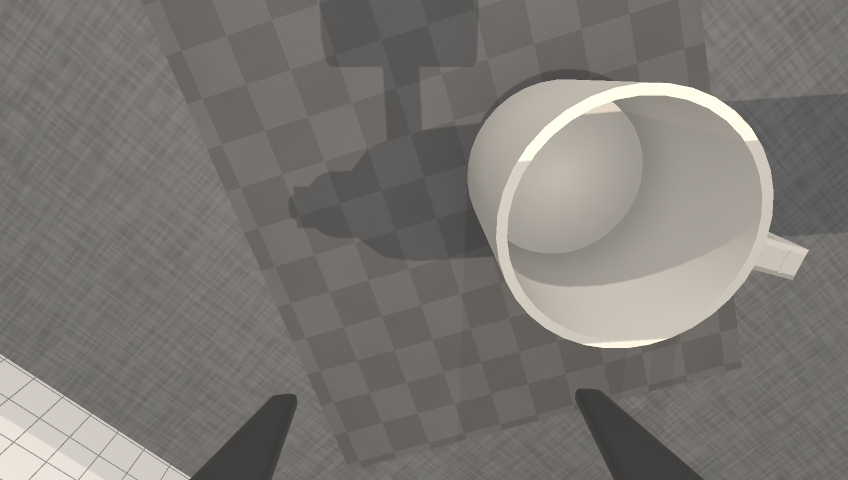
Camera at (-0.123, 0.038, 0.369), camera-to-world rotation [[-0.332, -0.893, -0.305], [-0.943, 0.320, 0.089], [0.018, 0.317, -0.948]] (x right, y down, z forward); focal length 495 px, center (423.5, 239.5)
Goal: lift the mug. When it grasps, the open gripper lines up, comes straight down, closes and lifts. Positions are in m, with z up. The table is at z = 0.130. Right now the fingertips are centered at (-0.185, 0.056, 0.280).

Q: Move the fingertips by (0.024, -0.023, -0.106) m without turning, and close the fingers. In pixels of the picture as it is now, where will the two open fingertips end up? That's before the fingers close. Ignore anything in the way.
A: (386, 166) and (535, 164)

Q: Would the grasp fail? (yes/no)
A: no
